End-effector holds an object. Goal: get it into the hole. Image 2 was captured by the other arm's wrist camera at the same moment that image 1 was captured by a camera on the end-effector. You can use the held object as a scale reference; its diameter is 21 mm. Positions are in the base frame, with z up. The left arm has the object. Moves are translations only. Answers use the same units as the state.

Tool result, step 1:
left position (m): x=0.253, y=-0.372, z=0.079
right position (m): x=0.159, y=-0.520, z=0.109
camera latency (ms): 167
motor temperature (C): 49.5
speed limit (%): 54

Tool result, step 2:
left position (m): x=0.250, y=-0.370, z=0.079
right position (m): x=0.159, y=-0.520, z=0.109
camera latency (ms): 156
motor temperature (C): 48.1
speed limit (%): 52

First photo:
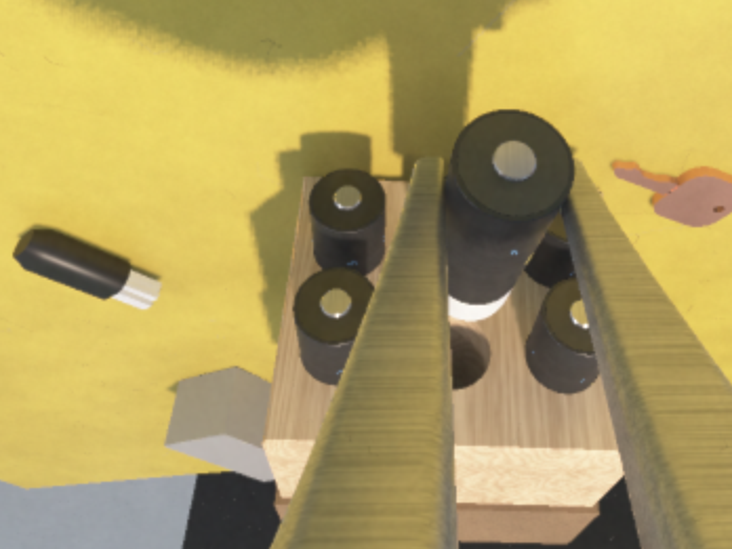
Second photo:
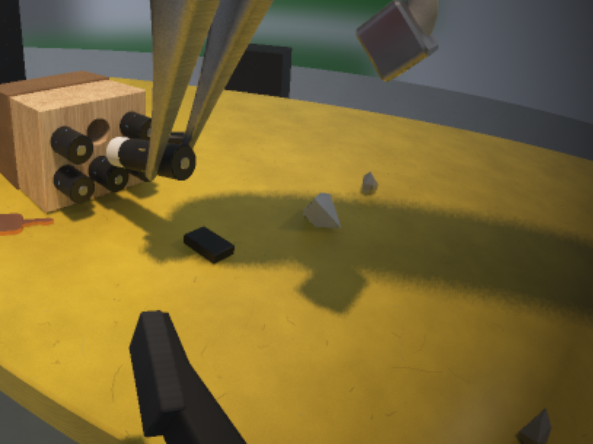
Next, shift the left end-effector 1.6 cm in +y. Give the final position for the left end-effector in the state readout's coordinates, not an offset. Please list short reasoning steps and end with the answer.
Now at x=0.250, y=-0.370, z=0.079
Move by x=0.000, y=0.016, z=0.000
x: 0.250 + 0.000 = 0.250
y: -0.370 + 0.016 = -0.354
z: 0.079 + 0.000 = 0.079
Answer: x=0.250, y=-0.354, z=0.079
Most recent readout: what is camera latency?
156 ms
